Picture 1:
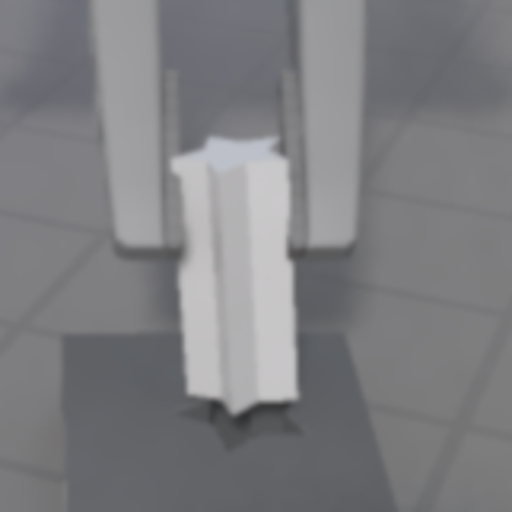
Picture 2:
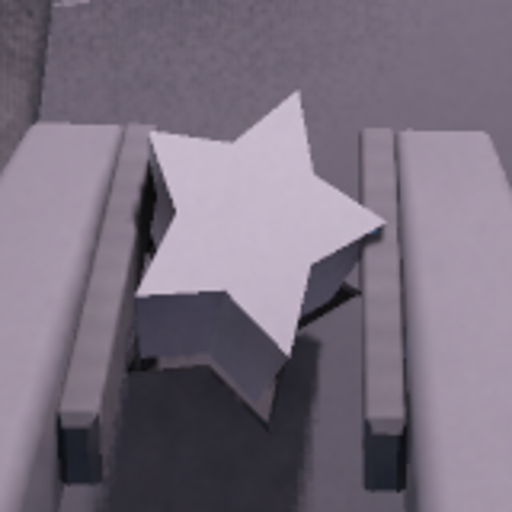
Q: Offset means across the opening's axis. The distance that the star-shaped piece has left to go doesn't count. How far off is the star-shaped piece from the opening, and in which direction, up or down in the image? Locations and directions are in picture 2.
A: 0.9 mm down
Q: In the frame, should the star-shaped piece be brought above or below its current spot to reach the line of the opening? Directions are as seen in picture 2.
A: Above
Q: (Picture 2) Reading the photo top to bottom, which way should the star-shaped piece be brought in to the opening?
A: Toward the top
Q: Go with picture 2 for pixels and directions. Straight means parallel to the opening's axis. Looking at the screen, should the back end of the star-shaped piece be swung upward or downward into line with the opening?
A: upward
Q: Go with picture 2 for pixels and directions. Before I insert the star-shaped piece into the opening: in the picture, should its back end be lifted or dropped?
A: Lifted
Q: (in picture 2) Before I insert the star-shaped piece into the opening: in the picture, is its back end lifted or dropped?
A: Dropped
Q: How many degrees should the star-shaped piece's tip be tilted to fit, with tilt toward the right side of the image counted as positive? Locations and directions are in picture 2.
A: 6°
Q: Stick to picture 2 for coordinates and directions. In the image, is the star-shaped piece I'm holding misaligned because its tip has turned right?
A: No
